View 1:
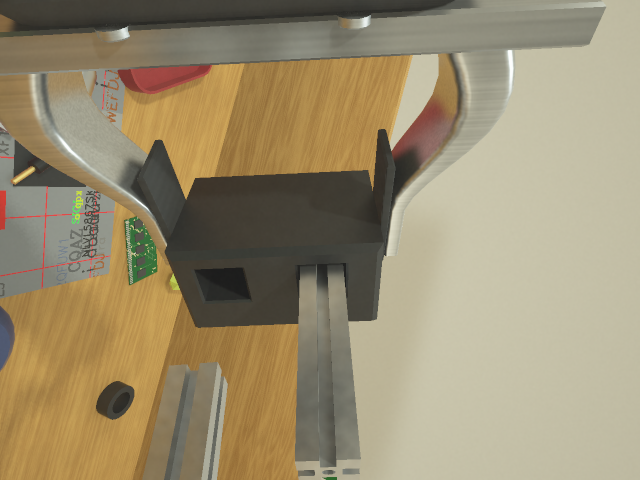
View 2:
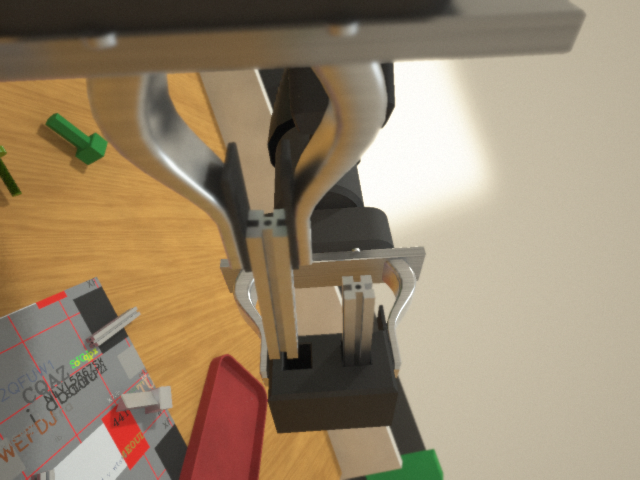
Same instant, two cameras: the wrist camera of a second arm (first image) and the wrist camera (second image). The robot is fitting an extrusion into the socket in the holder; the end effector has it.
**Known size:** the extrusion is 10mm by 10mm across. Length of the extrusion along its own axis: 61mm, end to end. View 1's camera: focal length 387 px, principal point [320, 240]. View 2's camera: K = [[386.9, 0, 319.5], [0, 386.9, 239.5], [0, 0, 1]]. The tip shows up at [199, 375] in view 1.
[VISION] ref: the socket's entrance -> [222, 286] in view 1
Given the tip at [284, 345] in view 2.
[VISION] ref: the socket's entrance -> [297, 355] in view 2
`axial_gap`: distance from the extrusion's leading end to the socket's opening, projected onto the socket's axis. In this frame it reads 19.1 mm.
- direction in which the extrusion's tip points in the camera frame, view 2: [0.00, 0.70, 0.72]
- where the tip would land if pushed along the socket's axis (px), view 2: [289, 372]
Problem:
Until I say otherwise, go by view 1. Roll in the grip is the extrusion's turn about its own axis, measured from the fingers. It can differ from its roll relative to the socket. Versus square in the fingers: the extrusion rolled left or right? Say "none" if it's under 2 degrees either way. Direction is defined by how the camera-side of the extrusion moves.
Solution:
none
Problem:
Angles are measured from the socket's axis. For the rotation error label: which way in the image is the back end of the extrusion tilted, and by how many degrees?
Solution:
Right, 3°
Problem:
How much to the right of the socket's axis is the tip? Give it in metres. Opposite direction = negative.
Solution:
-0.001
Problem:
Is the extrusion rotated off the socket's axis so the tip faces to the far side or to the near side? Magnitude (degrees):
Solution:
near side, 2 degrees
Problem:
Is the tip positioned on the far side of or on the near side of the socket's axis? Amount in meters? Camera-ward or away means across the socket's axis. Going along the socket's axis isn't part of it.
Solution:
far side, 0.008 m
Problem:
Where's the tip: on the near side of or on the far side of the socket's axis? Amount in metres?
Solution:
far side, 0.008 m
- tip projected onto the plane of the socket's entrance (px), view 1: [215, 305]
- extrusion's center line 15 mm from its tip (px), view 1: [186, 451]
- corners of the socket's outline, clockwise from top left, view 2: [283, 344], [310, 343], [311, 367], [283, 369]
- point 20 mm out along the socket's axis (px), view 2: [292, 327]
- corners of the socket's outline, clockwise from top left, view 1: [193, 271], [242, 269], [249, 300], [205, 302]
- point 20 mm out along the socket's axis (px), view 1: [205, 360]
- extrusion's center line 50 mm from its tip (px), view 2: [271, 252]
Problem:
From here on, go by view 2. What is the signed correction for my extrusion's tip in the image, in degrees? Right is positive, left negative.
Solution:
2°
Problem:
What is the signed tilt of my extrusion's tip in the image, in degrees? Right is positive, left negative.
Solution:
-2°
